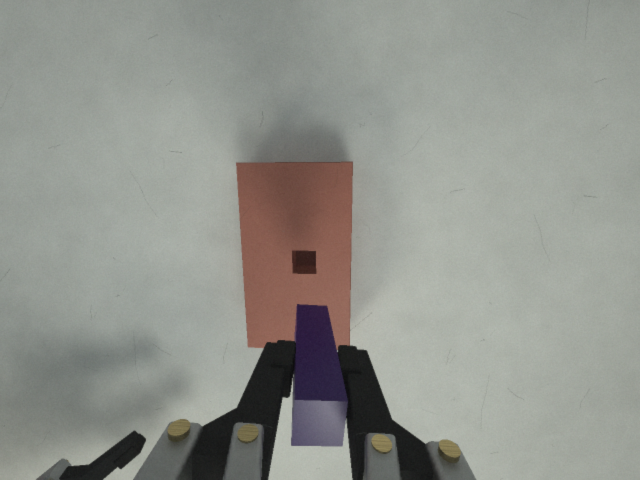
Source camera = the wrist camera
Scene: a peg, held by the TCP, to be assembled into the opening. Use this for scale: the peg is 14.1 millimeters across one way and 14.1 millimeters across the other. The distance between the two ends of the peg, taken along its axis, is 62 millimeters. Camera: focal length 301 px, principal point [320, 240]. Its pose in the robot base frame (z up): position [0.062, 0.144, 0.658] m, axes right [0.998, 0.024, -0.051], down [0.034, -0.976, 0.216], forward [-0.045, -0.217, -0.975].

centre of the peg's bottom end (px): [310, 319]
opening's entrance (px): [304, 262]
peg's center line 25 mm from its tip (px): [313, 348]
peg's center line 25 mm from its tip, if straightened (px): [305, 349]
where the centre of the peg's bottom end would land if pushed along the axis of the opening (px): [316, 285]
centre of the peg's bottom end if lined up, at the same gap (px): [294, 290]
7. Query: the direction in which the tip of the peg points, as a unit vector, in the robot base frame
[-0.12, -0.02, -0.99]
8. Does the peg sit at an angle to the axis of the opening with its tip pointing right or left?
left
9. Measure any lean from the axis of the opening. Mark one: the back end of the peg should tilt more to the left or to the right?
left
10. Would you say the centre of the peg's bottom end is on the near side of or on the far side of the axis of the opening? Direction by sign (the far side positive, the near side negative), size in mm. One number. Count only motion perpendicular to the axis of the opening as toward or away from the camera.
12
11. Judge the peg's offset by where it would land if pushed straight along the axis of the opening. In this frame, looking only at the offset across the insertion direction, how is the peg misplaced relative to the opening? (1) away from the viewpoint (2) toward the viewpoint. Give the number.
1
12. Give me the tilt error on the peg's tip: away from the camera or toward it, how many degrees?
Away from the camera, 2.6°
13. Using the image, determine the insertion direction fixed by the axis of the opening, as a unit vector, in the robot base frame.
[0.00, 0.00, -1.00]
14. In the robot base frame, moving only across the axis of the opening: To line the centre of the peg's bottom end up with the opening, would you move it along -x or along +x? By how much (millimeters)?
8 mm -x
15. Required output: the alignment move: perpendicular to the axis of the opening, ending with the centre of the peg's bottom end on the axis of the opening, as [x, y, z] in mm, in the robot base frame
[-7.9, 14.1, 0.0]
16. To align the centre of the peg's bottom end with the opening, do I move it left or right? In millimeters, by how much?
11 mm left
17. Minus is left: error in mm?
11 mm
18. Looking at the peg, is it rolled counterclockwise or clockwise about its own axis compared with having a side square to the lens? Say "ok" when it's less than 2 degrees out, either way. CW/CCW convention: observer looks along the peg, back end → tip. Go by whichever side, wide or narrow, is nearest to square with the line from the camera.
clockwise
